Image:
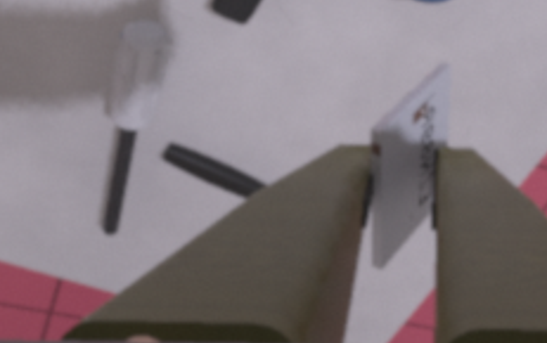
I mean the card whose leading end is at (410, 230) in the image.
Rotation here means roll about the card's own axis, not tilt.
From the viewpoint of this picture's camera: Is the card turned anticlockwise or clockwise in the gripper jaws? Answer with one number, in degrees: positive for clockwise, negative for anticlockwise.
28
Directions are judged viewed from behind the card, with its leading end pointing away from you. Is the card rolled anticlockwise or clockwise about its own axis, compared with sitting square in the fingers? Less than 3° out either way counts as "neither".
Clockwise
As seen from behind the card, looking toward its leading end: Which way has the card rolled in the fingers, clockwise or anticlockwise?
Clockwise
